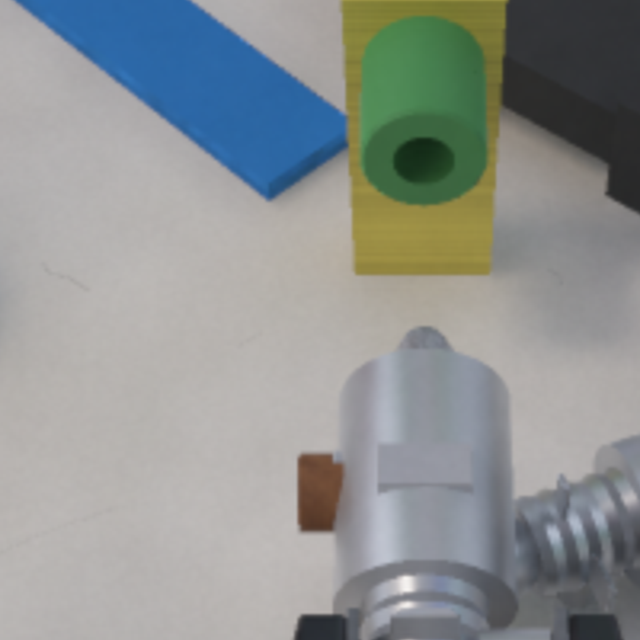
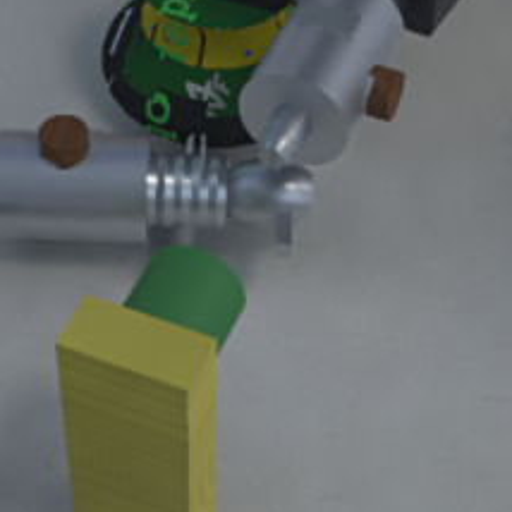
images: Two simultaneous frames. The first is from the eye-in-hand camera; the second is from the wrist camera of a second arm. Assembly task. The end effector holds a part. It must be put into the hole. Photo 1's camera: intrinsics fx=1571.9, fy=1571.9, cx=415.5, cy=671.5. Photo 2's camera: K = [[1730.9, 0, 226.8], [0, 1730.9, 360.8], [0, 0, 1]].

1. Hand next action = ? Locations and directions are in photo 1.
It's lined up and straight, so slide it straight in.
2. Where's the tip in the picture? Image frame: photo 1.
(424, 339)
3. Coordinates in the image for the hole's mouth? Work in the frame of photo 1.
(423, 161)
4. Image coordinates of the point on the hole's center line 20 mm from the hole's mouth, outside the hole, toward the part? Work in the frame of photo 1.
(424, 313)
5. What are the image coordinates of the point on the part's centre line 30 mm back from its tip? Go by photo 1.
(425, 614)
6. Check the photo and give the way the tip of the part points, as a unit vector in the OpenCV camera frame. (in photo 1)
[0.00, -0.88, 0.47]
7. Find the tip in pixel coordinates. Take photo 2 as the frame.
(270, 158)
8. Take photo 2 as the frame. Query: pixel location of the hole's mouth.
(198, 281)
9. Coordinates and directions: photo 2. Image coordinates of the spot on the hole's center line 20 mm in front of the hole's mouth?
(261, 174)
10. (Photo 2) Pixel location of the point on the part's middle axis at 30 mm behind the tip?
(352, 18)
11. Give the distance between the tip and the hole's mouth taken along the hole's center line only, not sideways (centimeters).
2.31 cm
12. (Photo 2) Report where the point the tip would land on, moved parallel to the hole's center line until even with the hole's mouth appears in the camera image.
(198, 281)
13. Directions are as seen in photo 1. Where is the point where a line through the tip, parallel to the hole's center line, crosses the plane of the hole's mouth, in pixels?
(423, 161)
